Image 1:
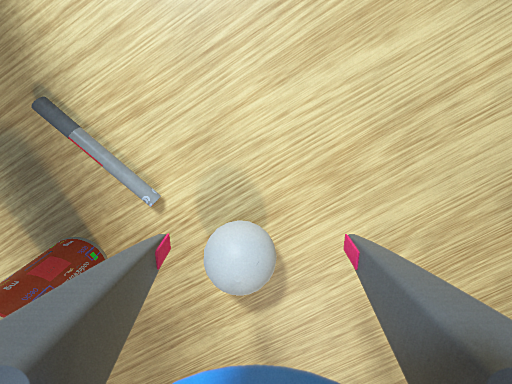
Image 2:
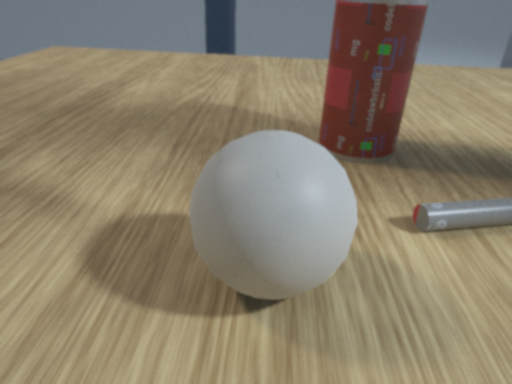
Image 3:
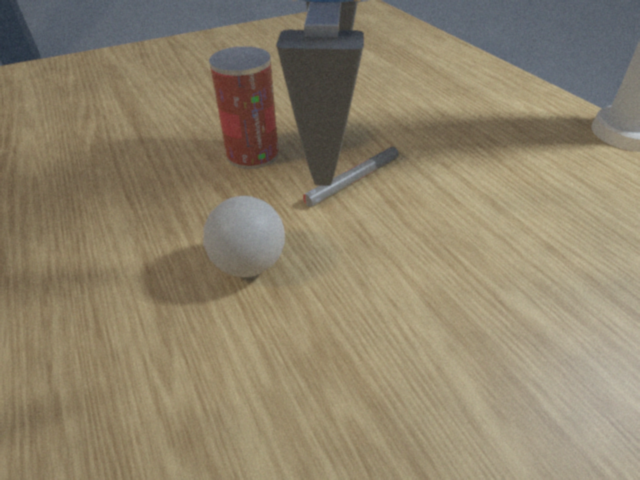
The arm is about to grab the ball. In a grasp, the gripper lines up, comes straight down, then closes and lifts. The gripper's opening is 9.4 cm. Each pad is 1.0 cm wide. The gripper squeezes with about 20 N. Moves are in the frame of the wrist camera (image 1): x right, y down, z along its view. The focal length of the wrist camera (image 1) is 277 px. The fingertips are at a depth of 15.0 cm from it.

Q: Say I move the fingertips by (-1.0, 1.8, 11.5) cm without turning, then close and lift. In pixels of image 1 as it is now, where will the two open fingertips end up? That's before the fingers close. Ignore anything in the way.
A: (196, 238) and (294, 239)

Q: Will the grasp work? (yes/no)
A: no
